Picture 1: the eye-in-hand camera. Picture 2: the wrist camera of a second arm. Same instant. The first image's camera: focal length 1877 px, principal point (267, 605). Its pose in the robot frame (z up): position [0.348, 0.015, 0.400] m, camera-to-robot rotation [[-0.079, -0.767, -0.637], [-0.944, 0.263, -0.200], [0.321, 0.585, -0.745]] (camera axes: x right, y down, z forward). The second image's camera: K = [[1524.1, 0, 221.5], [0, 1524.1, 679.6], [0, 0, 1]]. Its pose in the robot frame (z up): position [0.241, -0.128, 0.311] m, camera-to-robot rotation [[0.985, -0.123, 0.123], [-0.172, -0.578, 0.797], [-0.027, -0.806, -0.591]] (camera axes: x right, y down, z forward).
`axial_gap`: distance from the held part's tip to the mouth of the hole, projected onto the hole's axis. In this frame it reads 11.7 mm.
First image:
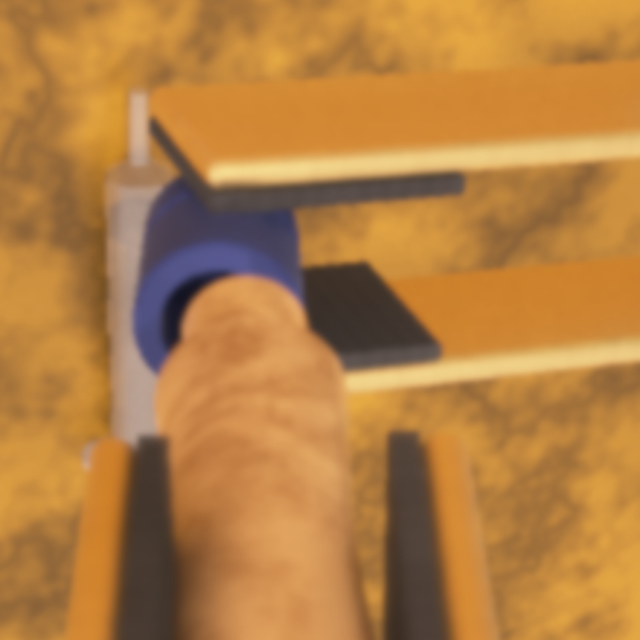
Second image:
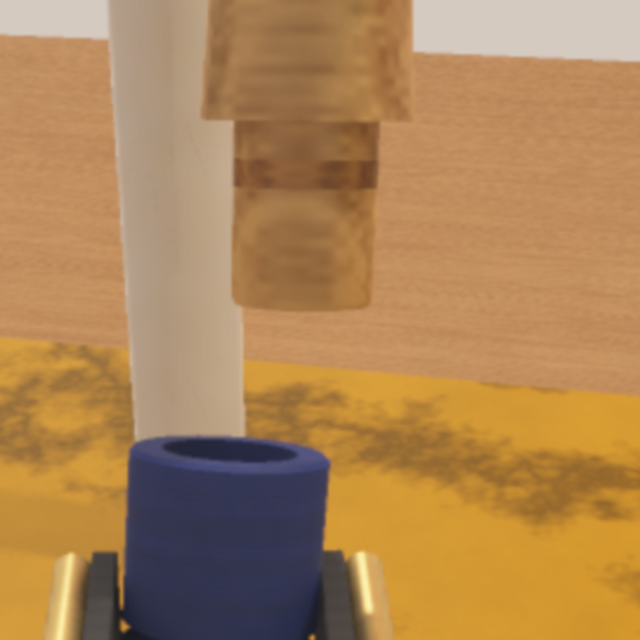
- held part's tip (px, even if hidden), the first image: (244, 331)
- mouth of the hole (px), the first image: (218, 325)
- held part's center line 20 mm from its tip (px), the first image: (255, 447)
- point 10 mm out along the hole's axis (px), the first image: (216, 371)
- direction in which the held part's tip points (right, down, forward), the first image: [-0.05, -0.57, 0.82]
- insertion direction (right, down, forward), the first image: [-0.01, -0.53, 0.85]
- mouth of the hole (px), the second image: (229, 450)
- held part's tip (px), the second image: (301, 304)
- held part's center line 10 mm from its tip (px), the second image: (305, 163)
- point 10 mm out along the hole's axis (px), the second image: (237, 320)
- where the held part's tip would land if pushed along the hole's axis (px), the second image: (290, 458)
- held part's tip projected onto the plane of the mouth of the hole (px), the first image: (245, 279)
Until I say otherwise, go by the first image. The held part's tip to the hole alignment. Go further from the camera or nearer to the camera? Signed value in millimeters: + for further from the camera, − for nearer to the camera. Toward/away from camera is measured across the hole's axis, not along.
4.6
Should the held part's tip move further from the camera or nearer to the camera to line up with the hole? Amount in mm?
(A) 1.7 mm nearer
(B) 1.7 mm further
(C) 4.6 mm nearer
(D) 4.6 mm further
D
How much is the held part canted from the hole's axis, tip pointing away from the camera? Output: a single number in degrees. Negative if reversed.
-2.9
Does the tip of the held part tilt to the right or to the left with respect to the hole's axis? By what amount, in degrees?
2.5 deg left
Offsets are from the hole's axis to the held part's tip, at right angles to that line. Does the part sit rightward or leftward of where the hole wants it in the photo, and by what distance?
Rightward, 2.4 mm
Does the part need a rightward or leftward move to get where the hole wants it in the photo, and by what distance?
Leftward, 2.4 mm
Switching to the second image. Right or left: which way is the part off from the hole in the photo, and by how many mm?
Right, 4.8 mm
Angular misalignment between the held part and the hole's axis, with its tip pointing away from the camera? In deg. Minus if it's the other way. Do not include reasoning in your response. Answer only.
2.7
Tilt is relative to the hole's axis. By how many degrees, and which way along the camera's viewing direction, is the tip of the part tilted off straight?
2.7° away from the camera
